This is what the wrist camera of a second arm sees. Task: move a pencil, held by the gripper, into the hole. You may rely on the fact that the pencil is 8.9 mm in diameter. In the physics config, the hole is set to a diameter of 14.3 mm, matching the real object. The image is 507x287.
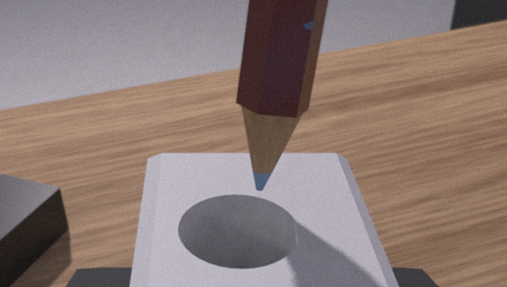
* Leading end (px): x=259, y=189
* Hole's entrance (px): x=238, y=228
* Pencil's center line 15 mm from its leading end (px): x=277, y=73
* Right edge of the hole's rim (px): x=299, y=232
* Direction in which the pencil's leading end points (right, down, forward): [-0.10, 0.90, 0.41]
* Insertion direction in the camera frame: [0.00, 0.84, 0.55]
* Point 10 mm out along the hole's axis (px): x=241, y=155
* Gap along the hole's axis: 0.9 mm
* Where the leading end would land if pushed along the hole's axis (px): x=258, y=195
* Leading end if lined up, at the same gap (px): x=238, y=222

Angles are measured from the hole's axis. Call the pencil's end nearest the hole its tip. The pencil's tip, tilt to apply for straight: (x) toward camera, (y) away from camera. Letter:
y

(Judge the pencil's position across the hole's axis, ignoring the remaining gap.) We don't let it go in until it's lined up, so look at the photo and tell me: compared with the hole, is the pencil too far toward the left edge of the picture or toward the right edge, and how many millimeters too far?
Toward the right edge, 2.3 mm

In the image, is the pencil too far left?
No

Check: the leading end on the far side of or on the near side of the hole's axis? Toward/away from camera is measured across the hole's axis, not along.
Far side

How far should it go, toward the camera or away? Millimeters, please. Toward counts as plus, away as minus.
+7.2 mm
